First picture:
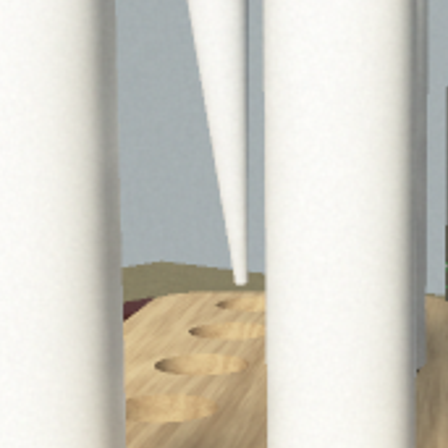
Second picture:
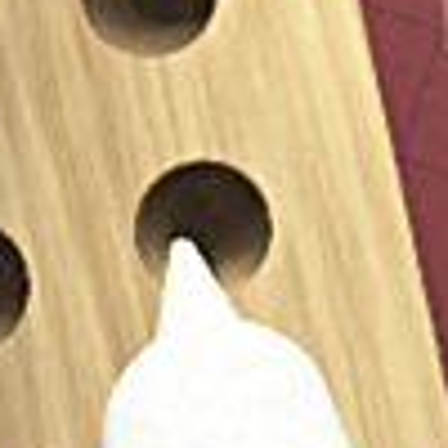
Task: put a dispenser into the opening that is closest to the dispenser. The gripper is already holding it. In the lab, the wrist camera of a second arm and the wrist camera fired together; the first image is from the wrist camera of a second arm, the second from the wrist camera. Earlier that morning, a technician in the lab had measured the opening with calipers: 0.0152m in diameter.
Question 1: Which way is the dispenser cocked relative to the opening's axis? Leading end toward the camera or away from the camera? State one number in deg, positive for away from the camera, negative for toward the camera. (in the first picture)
-4.7
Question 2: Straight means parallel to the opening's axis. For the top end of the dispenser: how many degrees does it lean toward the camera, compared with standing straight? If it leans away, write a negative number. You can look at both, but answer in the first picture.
-4.7°
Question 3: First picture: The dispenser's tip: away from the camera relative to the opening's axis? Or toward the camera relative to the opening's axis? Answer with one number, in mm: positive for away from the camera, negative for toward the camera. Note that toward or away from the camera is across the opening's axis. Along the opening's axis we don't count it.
-0.1
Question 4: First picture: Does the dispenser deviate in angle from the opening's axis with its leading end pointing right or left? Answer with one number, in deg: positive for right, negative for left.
+4.0
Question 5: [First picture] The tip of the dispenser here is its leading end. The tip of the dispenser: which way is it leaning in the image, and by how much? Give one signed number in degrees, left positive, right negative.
-4.0°
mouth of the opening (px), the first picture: [230, 330]
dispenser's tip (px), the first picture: [241, 283]
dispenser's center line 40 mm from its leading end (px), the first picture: [223, 59]
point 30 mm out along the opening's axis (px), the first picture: [228, 164]
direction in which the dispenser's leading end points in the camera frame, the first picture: [0.08, 1.00, 0.05]
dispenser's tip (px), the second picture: [182, 251]
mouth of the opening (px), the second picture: [203, 229]
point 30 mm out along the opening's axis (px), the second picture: [192, 290]
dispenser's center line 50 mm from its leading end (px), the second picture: [215, 417]
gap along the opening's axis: 8.6 mm
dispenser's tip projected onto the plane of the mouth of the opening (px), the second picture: [185, 235]
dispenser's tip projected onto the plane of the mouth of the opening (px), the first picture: [242, 330]
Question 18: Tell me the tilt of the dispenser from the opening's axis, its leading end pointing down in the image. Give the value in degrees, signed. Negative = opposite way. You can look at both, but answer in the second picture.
-2.8
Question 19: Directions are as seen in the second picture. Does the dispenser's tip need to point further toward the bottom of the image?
Yes
